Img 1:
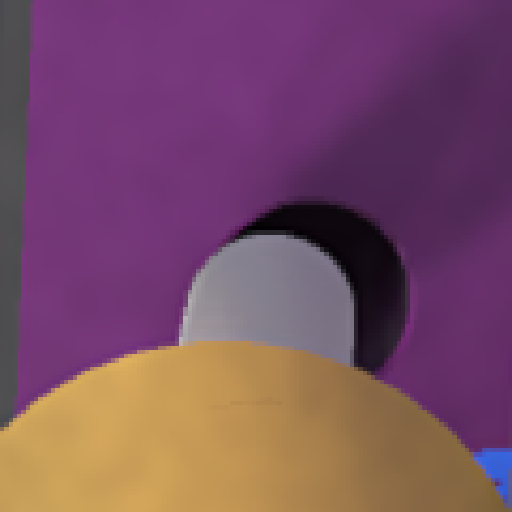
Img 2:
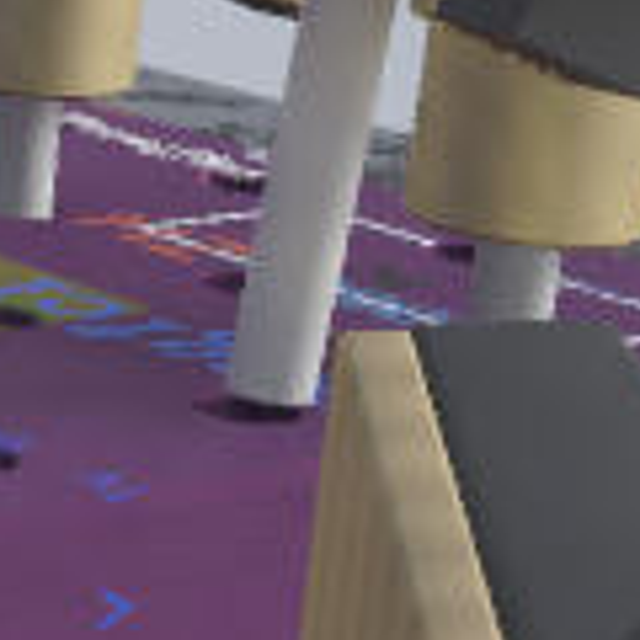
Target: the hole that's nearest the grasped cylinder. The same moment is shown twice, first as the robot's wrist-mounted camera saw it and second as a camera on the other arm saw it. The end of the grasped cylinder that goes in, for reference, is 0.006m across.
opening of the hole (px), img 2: (248, 408)
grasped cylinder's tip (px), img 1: (270, 316)

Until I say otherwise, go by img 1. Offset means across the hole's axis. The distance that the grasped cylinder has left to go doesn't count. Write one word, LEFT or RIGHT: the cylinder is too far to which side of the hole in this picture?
LEFT

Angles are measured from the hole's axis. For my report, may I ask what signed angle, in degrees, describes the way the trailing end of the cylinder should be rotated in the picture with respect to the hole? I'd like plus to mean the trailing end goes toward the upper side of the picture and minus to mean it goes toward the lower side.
+2°

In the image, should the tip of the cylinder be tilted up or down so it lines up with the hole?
down
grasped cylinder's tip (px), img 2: (268, 390)
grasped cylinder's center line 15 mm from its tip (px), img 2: (313, 174)
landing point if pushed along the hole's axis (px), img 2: (265, 413)
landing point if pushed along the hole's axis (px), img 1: (269, 305)
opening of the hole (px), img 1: (309, 302)
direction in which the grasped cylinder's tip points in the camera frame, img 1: [0.07, -0.38, 0.92]
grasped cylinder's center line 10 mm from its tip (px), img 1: (259, 398)
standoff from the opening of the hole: 1.6 mm
